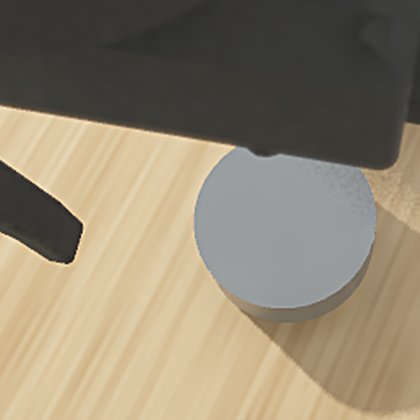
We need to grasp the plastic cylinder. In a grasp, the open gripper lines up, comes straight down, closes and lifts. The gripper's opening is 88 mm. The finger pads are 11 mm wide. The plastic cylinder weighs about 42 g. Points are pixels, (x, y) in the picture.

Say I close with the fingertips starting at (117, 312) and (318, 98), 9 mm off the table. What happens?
It slips out as the fingers close.
